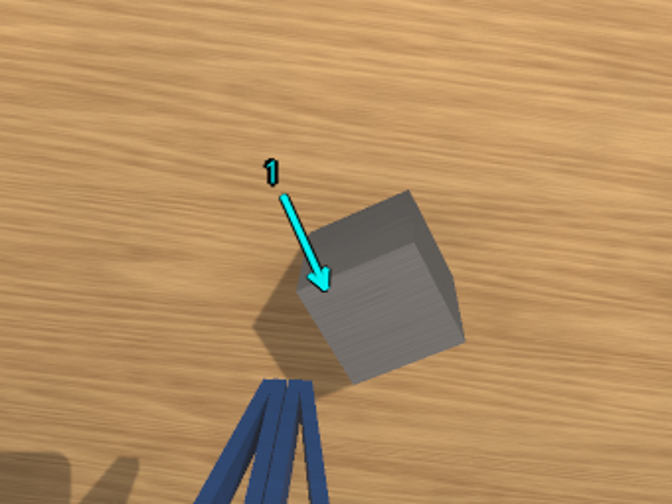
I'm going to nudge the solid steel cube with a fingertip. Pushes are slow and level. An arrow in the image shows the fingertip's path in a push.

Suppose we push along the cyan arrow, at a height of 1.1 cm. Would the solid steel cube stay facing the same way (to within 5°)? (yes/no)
no
